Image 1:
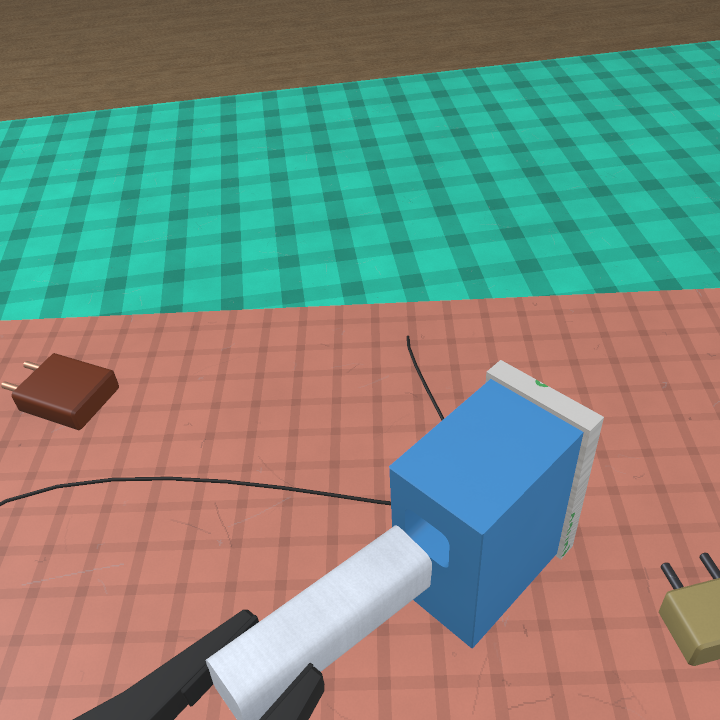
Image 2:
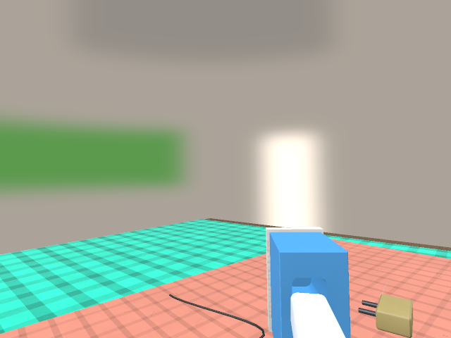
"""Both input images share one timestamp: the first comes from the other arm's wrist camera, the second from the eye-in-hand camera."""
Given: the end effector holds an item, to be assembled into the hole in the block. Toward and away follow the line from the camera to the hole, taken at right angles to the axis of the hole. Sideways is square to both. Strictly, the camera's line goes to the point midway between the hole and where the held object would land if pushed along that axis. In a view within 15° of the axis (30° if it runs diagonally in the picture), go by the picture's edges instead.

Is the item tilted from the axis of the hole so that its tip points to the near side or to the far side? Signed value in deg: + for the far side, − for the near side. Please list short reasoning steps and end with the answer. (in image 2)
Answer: Tip at (308, 311)
20 mm back along its center line: (313, 327)
If it were straight, that would be at (317, 329)
The difference has a component of 3.3 px to the near side
At about 1.84 px/mm, that's 3.3 / 1.84 = 1.8 mm
Its rear end leans asin(1.8 / 20) = 5° that way, so its tip points to the far side
Answer: 5
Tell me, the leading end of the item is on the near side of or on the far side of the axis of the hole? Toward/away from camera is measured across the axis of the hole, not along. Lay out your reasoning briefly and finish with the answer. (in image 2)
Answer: Image 2: tip at (308, 311), hole at (309, 295)
Image 1: tip at (411, 556), hole at (426, 538)
Let g be the gap along the axis, d the offset away from image 2's camera, and s the offset to the right in image 2
s ≈ -5.5 mm
In image 2 it looks 7.9 mm out along the axis: 0.44 g + 0.9 d + 0.03 s = 7.9
In image 1 it looks 9.1 mm out along the axis: 0.91 g + 0.27 d - 0.32 s = 9.1
Solving: g = 6.3 mm, d = 5.9 mm
Answer: Far side
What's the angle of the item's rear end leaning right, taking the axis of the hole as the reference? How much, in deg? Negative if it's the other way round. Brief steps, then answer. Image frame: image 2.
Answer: Tip at (308, 311)
20 mm back along its center line: (313, 327)
If it were straight, that would be at (317, 329)
The difference has a component of 2.6 px left
At about 1.77 px/mm, that's 2.6 / 1.77 = 1.5 mm
Its rear end leans asin(1.5 / 20) = 4° that way, so its tip points right
Answer: -4
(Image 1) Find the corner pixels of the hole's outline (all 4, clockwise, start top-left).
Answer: (404, 505), (449, 538), (448, 571), (405, 538)
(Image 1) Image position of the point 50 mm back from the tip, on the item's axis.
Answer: (310, 631)
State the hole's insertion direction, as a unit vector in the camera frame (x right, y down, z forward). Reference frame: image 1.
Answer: [0.70, -0.52, 0.49]
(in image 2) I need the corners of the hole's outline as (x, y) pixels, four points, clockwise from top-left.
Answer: (291, 277), (326, 277), (327, 312), (292, 312)
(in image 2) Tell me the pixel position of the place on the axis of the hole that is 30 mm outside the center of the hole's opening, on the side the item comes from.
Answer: (323, 318)
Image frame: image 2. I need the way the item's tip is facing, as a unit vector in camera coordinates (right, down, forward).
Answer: [0.17, 0.07, 0.98]
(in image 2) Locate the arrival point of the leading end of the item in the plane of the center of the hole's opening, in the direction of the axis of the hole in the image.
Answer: (306, 306)
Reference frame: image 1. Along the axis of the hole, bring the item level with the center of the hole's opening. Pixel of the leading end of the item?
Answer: (422, 546)
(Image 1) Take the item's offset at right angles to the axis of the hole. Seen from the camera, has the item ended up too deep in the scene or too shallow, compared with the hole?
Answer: Too deep
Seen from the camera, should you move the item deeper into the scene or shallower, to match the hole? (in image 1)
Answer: Shallower
